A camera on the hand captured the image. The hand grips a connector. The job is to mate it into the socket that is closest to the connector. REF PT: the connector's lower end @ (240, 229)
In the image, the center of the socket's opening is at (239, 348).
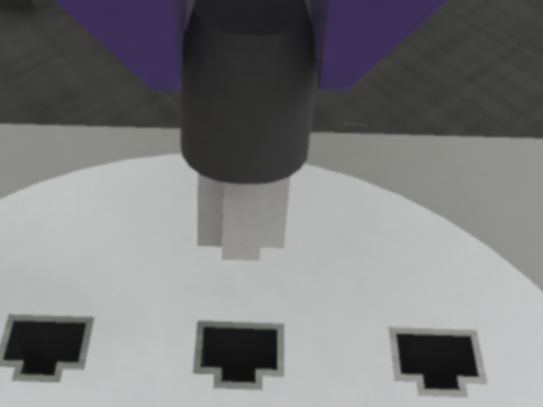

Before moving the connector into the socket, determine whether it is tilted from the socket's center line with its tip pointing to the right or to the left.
Left
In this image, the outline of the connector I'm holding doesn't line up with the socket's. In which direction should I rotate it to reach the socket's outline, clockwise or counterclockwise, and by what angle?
Clockwise, 2°.
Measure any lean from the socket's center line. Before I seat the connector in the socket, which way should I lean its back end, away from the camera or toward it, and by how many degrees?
Toward the camera, by 5 degrees.
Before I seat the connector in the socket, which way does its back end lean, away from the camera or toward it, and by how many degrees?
Away from the camera, by 5 degrees.
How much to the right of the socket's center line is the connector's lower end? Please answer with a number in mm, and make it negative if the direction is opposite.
0.1
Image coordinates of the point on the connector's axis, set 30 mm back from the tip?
(248, 50)
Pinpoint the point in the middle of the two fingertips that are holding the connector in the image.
(248, 45)
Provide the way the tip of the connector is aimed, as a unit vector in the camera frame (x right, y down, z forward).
[-0.03, 0.85, 0.53]
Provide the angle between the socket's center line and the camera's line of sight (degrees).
31°
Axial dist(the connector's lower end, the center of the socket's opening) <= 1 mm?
No
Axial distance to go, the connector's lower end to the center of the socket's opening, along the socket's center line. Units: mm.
29.2 mm
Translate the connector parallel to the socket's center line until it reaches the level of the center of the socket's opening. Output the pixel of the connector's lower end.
(240, 348)
